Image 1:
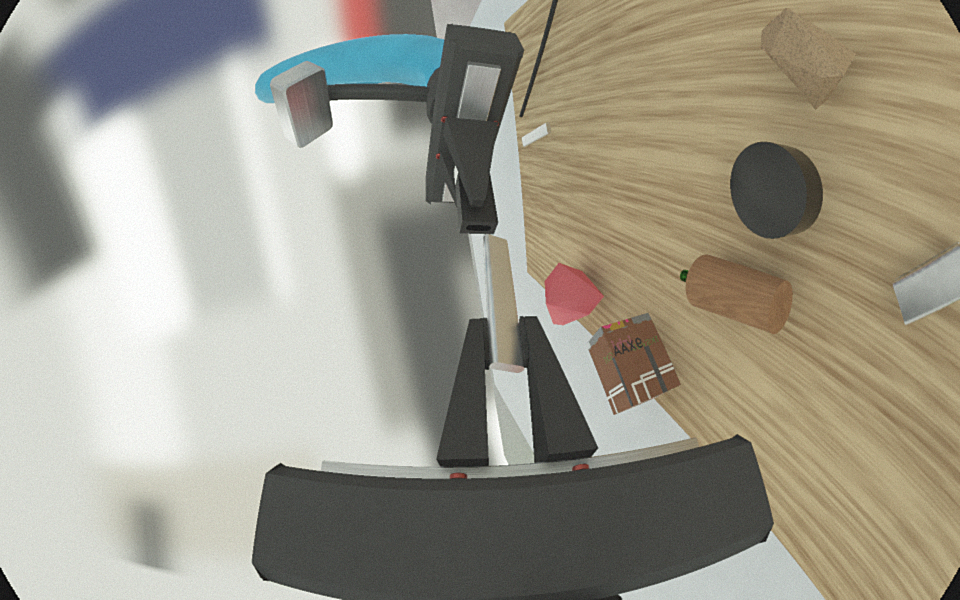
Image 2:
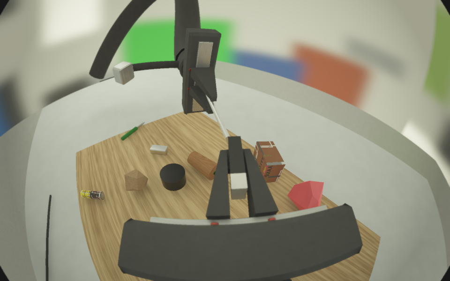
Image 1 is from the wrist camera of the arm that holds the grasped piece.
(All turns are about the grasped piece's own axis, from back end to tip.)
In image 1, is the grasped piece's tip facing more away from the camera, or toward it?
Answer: Away
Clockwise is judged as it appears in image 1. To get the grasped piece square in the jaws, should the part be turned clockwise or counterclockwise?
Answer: Counterclockwise
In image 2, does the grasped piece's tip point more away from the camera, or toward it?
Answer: Toward
